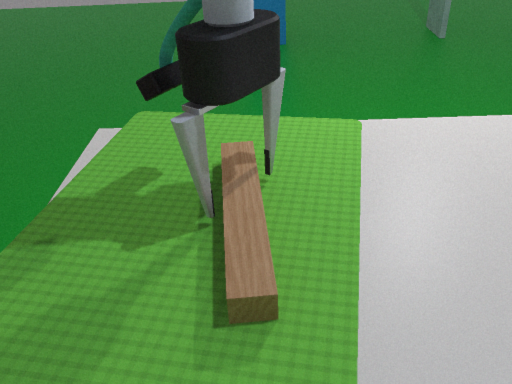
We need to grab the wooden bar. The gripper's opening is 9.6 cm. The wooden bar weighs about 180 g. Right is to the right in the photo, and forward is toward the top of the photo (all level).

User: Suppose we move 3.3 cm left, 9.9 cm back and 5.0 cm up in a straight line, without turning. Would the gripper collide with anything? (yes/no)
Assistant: yes
